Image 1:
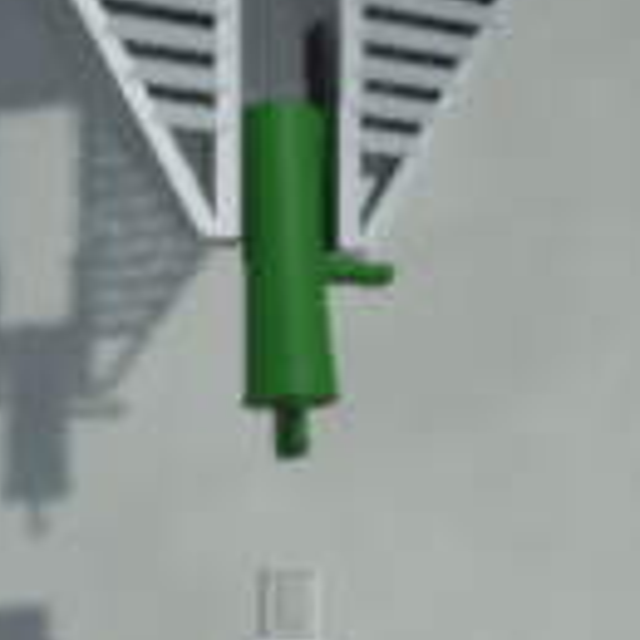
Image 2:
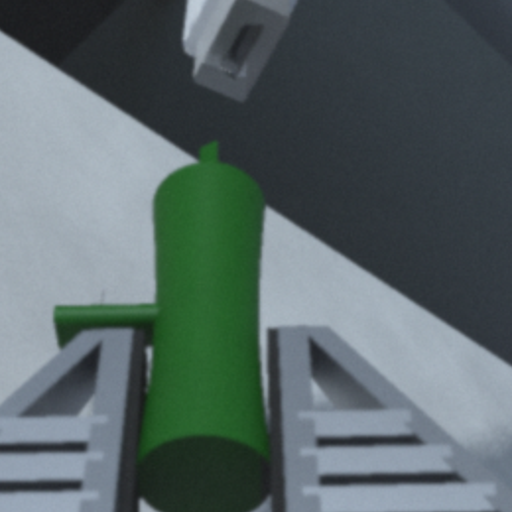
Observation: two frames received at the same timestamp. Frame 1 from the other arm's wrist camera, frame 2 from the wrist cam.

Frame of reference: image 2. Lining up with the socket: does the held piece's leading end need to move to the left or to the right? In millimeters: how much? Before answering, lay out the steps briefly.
Leading end at x=209, y=168, socket at x=240, y=50
Gap along the axis ≈ 12.7 mm
Pushed straight in, it lands at x=215, y=97
Its miss has a component of 22.4 px to the left
Scale that way ≈ 9.73 px/mm
Offset = 22.4 / 9.73 = 2.3 mm
Final answer: right, 2.3 mm
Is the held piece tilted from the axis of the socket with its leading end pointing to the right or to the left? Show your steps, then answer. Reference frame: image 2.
Leading end at x=209, y=168
30 mm back along its center line: x=205, y=406
If it were straight, that would be at x=192, y=391
The difference has a component of 14.0 px to the right
At about 12.63 px/mm, that's 14.0 / 12.63 = 1.1 mm
Its tail end leans asin(1.1 / 30) = 2° that way, so its leading end points to the left
Final answer: left
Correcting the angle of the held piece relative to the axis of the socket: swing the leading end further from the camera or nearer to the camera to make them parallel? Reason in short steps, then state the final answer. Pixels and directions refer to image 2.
If it were straight, the held piece would be seen about 36° from end-on
It's seen about 39° from end-on
Its tail end leans 39 - 36 = 3° further from the camera, so its leading end points nearer to the camera
Final answer: further
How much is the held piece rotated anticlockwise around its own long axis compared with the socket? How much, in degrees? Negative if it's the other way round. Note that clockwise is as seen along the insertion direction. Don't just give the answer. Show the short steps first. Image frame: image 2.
Across its leading end, its midline runs from x=200, y=168 to x=218, y=167
Matched to the socket, that would run from x=201, y=165 to x=217, y=171
So it's rolled about 27° anticlockwise
Final answer: 27
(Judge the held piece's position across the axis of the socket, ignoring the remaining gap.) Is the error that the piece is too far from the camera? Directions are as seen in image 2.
Yes
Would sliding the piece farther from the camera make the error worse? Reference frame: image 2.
Yes
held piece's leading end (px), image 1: x=293, y=457
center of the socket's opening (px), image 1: x=290, y=571
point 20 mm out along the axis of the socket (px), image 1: x=290, y=381
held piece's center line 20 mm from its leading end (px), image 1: x=284, y=276
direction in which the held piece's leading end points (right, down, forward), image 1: [0.05, 1.00, -0.04]
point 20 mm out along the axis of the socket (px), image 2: x=234, y=165
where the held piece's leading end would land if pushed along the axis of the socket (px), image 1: x=293, y=572
